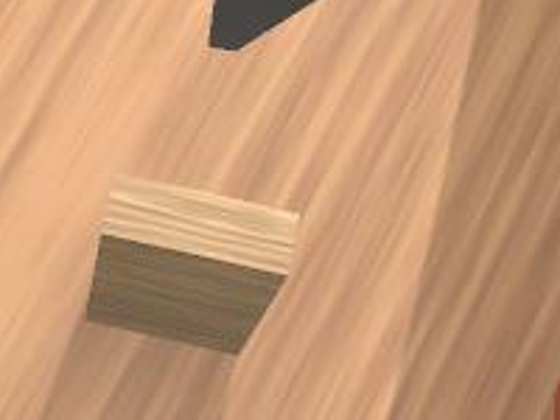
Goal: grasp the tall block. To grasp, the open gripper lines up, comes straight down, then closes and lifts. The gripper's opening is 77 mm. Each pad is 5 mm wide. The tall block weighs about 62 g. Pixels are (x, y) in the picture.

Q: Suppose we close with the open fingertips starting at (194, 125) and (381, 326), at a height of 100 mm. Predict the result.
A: It slips out as the fingers close.
